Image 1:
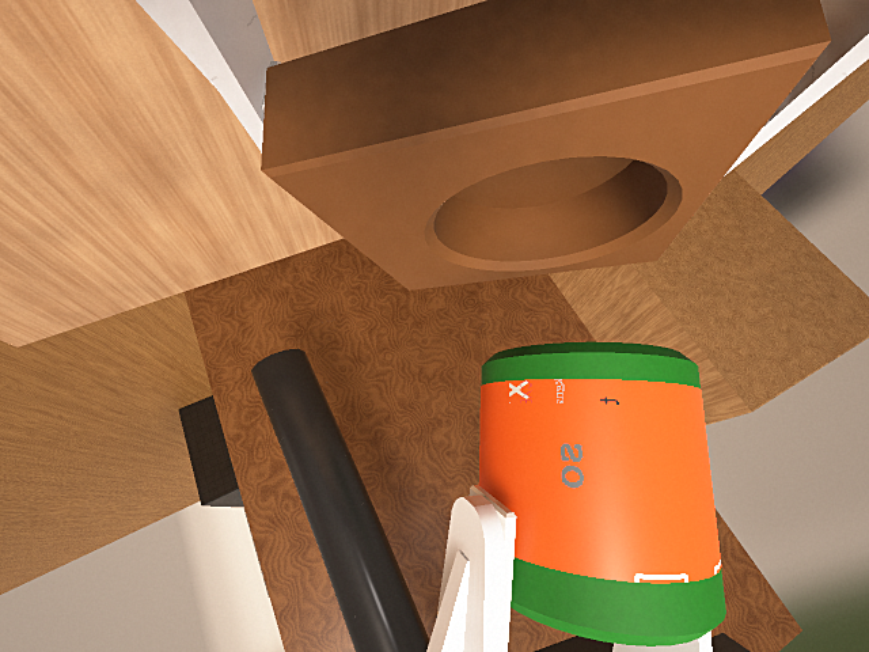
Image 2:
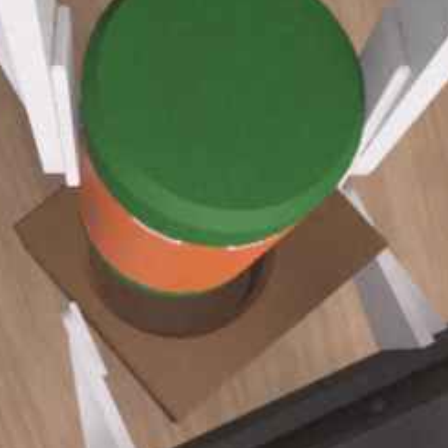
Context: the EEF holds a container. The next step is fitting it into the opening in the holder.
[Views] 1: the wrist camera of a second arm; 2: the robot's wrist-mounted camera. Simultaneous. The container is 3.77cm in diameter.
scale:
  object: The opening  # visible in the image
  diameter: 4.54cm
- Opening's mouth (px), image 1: (543, 230)
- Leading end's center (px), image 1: (579, 359)
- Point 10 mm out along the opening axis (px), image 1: (547, 276)
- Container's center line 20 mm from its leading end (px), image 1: (584, 469)
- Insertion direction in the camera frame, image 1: [-0.04, -0.98, 0.20]
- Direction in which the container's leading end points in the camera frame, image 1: [0.05, -0.97, 0.24]
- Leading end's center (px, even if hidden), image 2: (172, 206)
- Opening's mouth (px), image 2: (177, 241)
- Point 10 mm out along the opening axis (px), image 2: (182, 227)
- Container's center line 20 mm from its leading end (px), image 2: (195, 157)
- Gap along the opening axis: 27 mm
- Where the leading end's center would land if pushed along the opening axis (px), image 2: (161, 250)
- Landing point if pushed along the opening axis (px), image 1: (565, 229)

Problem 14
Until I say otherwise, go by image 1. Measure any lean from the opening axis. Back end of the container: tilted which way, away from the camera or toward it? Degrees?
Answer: Toward the camera, 4°

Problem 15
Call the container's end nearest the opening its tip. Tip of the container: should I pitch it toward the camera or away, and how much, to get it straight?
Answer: Toward, 4°

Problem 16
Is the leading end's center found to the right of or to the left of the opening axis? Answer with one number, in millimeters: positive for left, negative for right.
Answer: -4

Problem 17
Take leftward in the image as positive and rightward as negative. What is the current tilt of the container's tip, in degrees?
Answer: -4°

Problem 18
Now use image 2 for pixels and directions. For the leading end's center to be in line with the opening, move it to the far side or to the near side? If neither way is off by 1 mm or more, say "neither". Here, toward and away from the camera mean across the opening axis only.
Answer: Far side

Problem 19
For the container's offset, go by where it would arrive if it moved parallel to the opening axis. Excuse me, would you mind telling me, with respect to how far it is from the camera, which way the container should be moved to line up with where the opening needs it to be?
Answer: Farther from the camera
